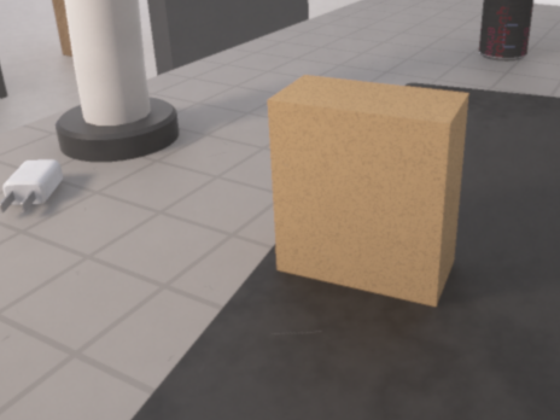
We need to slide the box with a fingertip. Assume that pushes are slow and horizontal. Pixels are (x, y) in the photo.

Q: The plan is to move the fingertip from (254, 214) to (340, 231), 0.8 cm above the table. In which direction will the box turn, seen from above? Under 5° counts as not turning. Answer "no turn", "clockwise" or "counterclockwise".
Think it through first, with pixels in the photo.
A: In the photo, it goes mostly right.
The center of mass is at (367, 186). Projected to the push's height, it's at (366, 251).
The push's line passes above the center of mass.
Pushing right, above the center of mass, turns it clockwise.
Answer: clockwise
